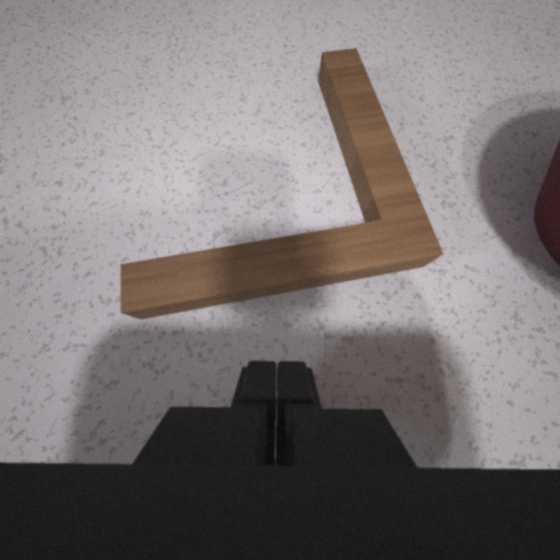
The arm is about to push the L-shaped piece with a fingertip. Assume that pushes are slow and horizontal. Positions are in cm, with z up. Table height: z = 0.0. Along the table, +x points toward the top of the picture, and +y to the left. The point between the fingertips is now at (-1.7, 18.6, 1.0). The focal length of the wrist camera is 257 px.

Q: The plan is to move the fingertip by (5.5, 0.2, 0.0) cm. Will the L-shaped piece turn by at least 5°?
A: Yes.
